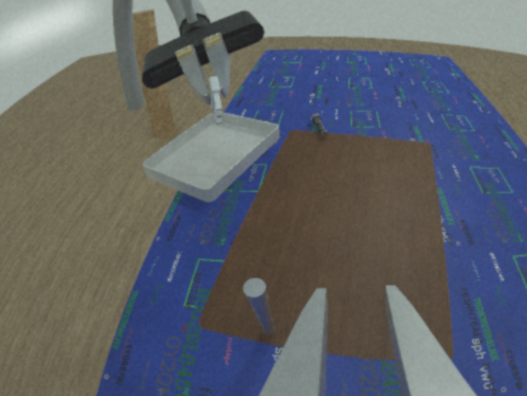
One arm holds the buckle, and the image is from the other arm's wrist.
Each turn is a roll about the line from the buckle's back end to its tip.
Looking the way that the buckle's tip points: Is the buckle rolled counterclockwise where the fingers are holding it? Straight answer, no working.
Yes
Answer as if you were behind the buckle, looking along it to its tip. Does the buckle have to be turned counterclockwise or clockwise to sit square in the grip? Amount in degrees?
18° clockwise
